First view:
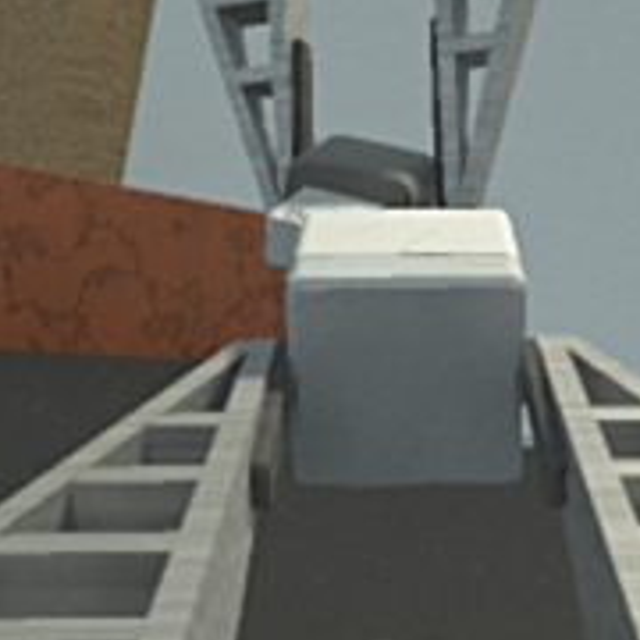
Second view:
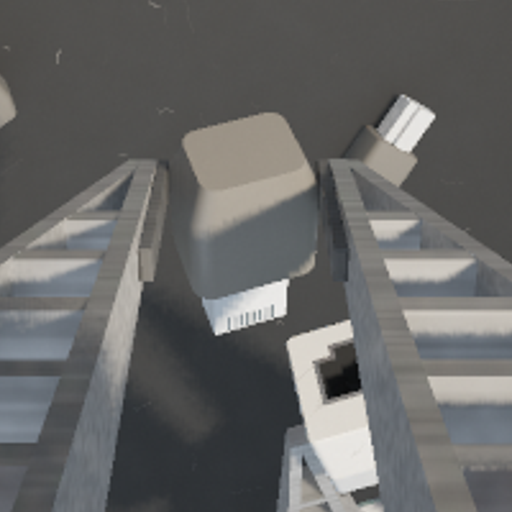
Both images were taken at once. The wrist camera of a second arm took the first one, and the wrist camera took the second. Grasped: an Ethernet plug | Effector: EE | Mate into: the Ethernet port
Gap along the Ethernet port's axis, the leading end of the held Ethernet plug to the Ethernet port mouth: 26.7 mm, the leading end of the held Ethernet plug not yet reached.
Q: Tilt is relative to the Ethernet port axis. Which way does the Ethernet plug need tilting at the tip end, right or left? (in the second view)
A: Right
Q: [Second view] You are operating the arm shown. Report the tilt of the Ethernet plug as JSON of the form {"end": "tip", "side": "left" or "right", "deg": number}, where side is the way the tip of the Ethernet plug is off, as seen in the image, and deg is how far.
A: {"end": "tip", "side": "left", "deg": 16}
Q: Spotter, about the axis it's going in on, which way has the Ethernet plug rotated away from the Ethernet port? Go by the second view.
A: Counterclockwise
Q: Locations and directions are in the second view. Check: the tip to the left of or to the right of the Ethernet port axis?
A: Left
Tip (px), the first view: [306, 249]
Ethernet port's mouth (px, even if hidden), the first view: [405, 304]
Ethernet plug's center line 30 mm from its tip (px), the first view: [374, 191]
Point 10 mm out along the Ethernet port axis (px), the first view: [405, 276]
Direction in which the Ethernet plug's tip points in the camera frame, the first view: [-0.29, 0.40, -0.87]
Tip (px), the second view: [243, 309]
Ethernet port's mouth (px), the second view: [356, 371]
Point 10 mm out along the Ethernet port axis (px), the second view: [345, 344]
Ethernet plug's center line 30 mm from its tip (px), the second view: [243, 182]
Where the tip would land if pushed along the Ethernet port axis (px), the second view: [285, 384]
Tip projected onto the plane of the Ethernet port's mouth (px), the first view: [291, 319]
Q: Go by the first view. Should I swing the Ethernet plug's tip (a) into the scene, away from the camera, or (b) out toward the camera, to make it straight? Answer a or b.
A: b
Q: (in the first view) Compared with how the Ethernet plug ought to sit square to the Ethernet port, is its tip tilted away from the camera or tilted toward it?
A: Away from the camera
